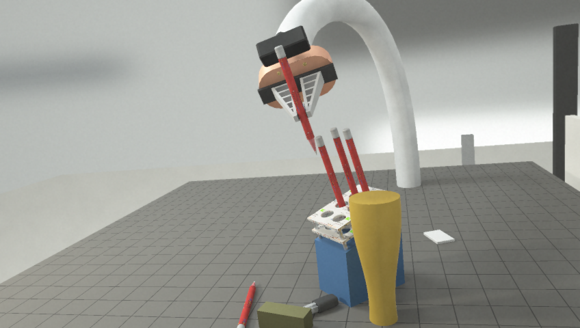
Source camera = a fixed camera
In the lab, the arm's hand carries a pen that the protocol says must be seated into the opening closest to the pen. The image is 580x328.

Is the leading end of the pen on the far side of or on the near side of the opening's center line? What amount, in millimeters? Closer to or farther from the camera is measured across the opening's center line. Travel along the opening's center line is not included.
Hard to tell from this view: probably between 10.0 mm to the near side and 2.0 mm to the far side. A closer look or another angle would help.

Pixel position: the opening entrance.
[339, 217]

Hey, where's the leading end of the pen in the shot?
[316, 154]

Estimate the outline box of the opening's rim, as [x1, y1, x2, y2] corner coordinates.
[332, 214, 346, 221]

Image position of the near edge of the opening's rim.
[340, 220]

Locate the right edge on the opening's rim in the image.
[345, 215]

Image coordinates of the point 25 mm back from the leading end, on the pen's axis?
[309, 135]

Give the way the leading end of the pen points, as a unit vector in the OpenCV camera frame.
[0.34, 0.89, 0.31]

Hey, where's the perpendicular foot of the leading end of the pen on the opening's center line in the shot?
[316, 154]

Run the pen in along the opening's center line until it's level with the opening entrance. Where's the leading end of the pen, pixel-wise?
[339, 218]
